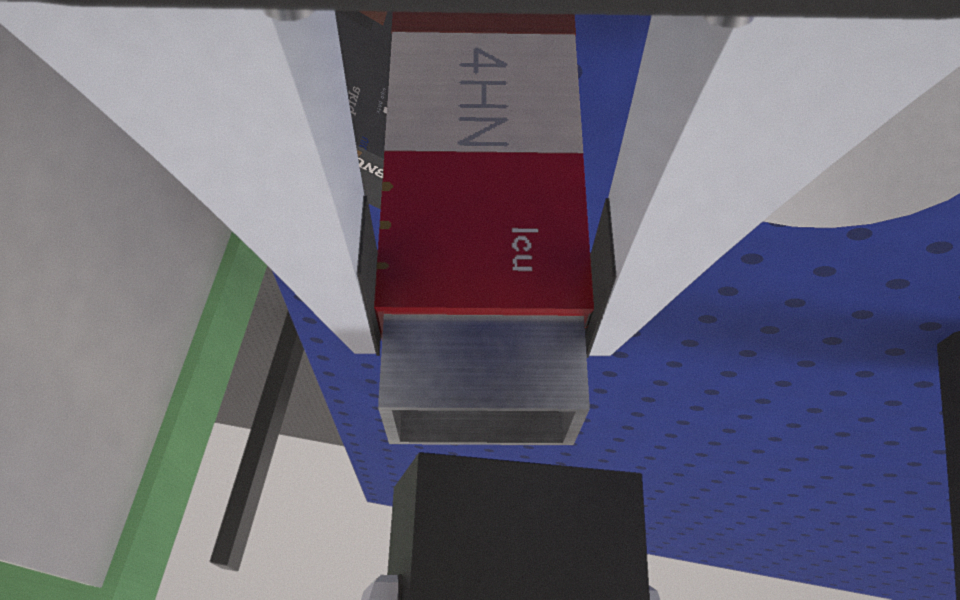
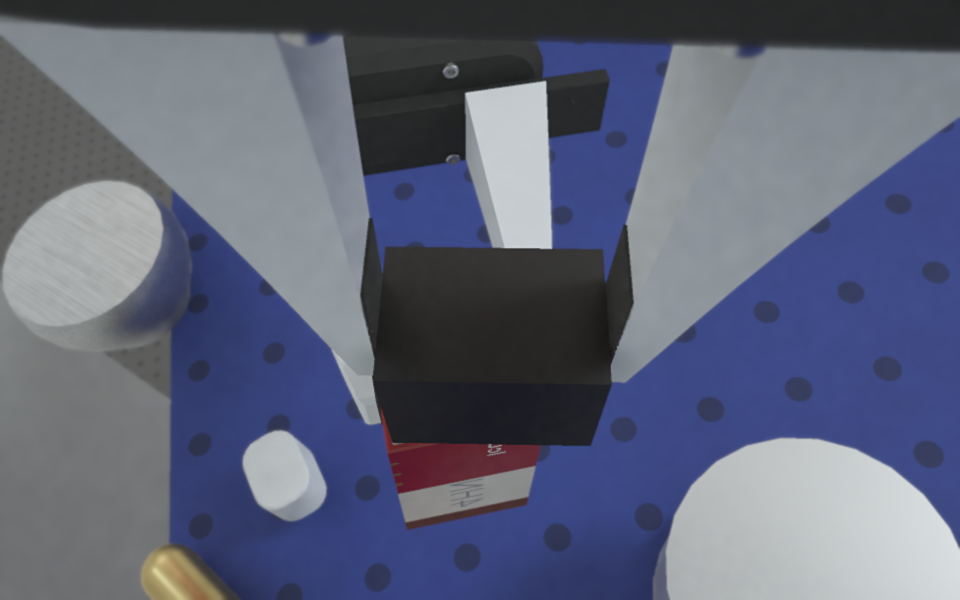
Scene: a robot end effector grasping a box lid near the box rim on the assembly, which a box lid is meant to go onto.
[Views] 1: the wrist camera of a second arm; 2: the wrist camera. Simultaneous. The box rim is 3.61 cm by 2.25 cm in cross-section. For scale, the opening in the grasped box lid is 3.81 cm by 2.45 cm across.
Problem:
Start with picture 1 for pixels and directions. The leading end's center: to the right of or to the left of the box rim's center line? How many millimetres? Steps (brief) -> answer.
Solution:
Leading end at (511,479), box rim at (482,427)
Gap along the axis ≈ 7.0 mm
Pushed straight on, it lands at (511,443)
Its miss has a component of 28.1 px right
Scale that way ≈ 5.27 px/mm
Offset = 28.1 / 5.27 = 5.3 mm
Answer: right, 5.3 mm
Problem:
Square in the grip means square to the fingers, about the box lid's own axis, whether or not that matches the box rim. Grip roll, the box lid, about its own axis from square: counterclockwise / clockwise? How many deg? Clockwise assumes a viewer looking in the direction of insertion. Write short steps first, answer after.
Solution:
Across its leading end, its midline runs from (405,469) to (612,488)
Square in the fingers, that would run from (405,469) to (612,488)
So it's rolled about 0°
Answer: 0 degrees
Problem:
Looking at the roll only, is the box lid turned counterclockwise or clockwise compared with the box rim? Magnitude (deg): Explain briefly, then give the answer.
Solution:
Across its leading end, its midline runs from (405,469) to (612,488)
Matched to the box rim, that would run from (403,475) to (619,483)
So it's rolled about 13° clockwise
Answer: clockwise, 13 degrees
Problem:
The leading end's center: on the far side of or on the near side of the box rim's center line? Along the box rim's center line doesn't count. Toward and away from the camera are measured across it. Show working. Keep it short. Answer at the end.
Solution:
Picture 1: leading end at (511,479), box rim at (482,427)
Picture 2: leading end at (492,383), box rim at (456,358)
Let g be the gap along the axis, d the offset away from picture 1's camera, and s the offset to the right in picture 1
s ≈ 5.3 mm
In picture 1 it looks 9.8 mm out along the axis: 0.96 g + 0.29 d - 0.01 s = 9.8
In picture 2 it looks -5.6 mm out along the axis: 0.43 g - 0.88 d + 0.19 s = -5.6
Solving: g = 7.0 mm, d = 10.9 mm
Answer: far side
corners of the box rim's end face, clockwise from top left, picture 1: (378,407), (589,408), (573,445), (389,444)
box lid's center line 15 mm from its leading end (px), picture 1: (510,560)
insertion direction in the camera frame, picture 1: [0.00, -0.90, 0.44]
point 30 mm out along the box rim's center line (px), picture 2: (455,293)
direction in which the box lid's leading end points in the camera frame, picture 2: [0.01, 0.49, 0.87]
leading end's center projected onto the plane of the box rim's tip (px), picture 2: (491,396)
